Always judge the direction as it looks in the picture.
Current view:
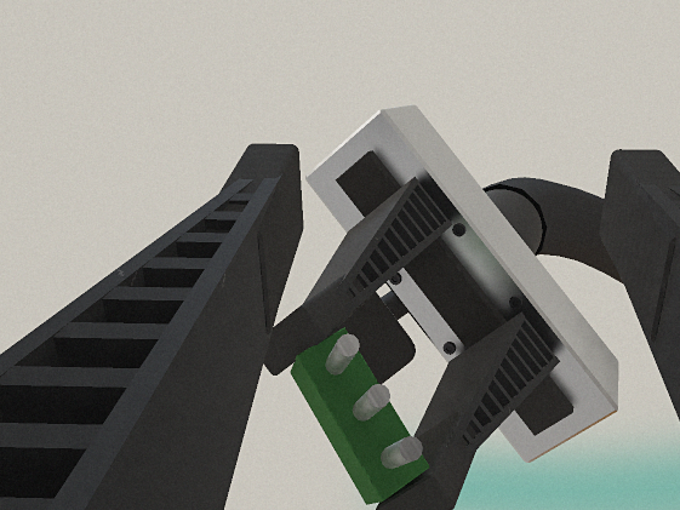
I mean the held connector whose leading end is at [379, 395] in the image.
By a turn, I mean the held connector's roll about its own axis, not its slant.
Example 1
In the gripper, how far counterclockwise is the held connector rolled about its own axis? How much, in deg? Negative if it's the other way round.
-9

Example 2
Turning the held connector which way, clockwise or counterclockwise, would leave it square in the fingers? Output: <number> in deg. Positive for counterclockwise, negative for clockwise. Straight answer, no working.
9
